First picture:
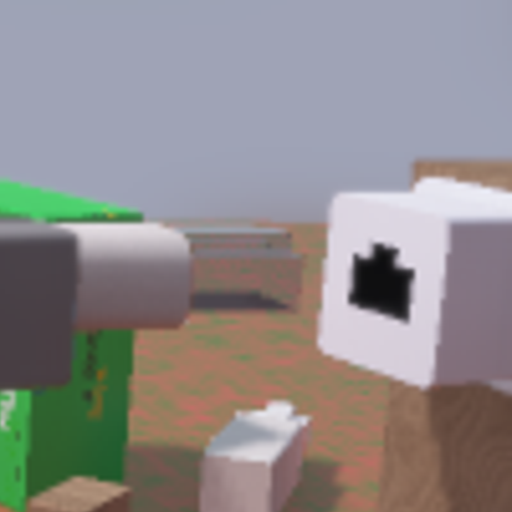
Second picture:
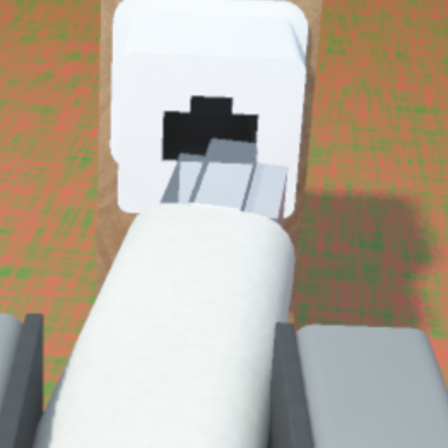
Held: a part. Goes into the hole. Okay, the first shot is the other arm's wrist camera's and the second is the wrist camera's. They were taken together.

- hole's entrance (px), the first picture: (380,287)
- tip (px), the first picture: (280,274)
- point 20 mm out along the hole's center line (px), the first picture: (257,294)
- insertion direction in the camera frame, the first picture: [0.83, -0.05, 0.56]
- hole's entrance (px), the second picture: (209,137)
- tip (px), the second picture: (232,186)
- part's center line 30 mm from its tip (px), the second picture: (181,353)
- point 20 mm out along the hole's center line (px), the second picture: (213,216)
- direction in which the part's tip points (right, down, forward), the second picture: [0.18, -0.31, 0.93]
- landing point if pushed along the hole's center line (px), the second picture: (226,118)
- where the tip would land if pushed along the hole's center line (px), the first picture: (392,269)
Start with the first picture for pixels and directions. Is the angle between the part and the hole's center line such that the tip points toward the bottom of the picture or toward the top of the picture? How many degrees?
down, 2 degrees
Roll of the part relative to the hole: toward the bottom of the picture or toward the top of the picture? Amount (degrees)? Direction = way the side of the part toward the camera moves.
0 degrees
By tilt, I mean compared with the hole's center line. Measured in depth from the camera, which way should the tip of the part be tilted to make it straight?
Away from the camera
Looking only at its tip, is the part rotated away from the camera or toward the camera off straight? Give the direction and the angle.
Toward the camera, 10°
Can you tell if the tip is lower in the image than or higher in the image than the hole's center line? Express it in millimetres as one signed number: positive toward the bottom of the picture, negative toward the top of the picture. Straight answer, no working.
-2.3
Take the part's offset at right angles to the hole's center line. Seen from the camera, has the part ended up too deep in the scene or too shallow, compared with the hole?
Too shallow
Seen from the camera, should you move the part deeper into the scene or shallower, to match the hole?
Deeper
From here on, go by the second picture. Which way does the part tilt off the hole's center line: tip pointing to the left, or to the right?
right
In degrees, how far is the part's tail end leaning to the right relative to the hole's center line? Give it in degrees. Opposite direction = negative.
-10
